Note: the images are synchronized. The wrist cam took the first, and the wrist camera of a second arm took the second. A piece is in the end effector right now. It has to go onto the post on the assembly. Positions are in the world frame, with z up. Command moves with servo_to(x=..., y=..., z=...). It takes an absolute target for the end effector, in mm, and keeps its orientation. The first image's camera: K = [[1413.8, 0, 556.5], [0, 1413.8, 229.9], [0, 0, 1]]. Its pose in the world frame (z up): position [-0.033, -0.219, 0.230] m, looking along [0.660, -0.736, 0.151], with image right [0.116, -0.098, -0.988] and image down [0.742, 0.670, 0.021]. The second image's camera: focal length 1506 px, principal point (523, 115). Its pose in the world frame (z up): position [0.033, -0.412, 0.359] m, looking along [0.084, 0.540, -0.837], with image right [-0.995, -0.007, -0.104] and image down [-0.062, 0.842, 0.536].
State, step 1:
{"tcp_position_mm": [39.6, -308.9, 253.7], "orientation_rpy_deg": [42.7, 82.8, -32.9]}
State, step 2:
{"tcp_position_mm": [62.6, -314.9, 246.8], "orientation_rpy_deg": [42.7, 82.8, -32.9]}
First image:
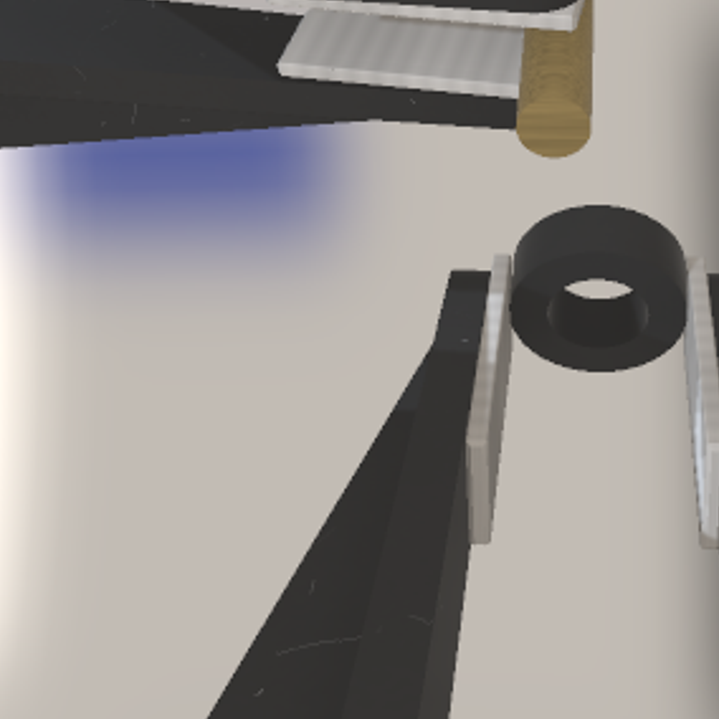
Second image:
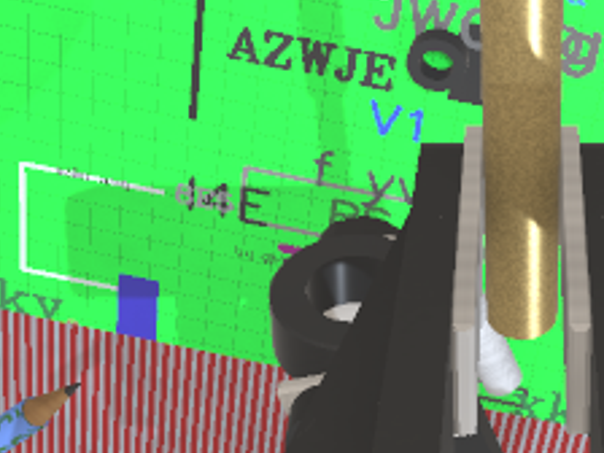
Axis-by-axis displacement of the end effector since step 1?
[23.0, -6.0, -6.9]
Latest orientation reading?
[42.7, 82.8, -32.9]
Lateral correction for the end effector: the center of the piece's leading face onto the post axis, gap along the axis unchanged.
servo_to(x=46.0, y=-314.7, z=249.3)
